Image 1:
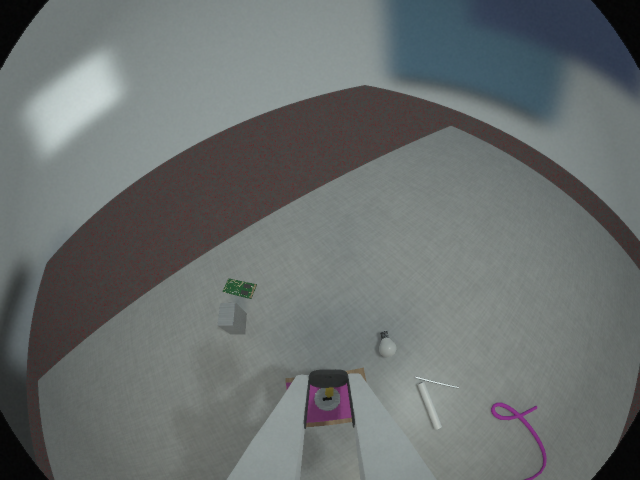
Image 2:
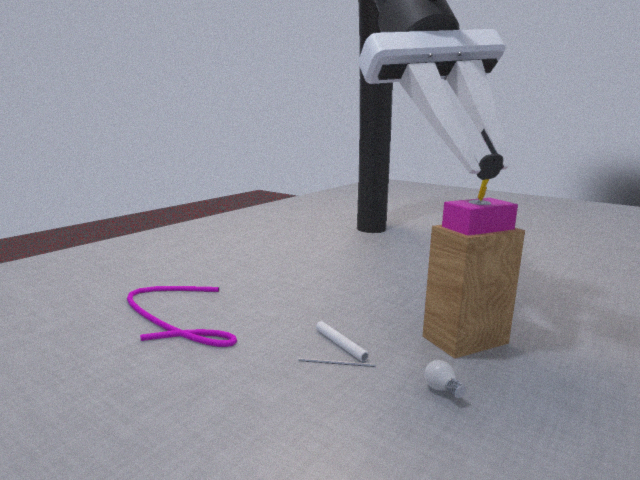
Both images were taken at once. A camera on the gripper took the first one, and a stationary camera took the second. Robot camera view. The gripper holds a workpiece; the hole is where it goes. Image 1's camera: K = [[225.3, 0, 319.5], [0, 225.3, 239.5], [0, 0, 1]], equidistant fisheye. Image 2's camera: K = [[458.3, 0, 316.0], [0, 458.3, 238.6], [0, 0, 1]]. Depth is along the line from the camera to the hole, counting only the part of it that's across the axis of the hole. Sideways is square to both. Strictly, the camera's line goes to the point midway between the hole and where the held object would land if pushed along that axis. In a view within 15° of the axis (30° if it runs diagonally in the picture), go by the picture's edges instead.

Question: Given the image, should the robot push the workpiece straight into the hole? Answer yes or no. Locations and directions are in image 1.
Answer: No. Tilt the workpiece's rear end 5 degrees left and 19 degrees down in the image, pivoting on its tip. Turn it 6 degrees counterclockwise, as seen from its rear end. Shift the workpiece 1.5 mm left and 2.4 mm down in the image. Then slide it straight in.
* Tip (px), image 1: (328, 395)
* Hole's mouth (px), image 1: (327, 398)
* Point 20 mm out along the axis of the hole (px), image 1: (324, 399)
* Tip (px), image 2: (480, 200)
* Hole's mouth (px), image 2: (479, 202)
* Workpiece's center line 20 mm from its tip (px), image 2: (485, 181)
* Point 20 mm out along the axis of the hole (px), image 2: (482, 181)
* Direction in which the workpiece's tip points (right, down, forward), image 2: [-0.04, 0.81, 0.58]
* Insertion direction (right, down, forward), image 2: [-0.01, 0.96, 0.28]
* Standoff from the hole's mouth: 2.4 mm
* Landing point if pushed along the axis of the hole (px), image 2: (480, 202)
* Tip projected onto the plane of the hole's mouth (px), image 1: (329, 395)
